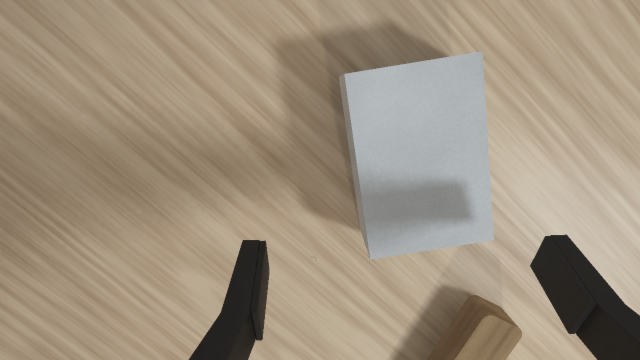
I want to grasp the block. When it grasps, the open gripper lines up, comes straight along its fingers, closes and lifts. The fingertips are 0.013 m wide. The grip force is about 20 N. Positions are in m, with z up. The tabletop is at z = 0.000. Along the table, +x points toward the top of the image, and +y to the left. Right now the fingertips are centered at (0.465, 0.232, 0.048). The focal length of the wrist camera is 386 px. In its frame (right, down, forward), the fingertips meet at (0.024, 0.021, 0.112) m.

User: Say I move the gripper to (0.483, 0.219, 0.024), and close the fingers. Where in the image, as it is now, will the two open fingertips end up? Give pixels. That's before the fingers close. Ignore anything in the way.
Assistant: (313, 176) and (541, 172)

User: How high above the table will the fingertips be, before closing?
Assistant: 0.024 m

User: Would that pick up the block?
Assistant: Yes.
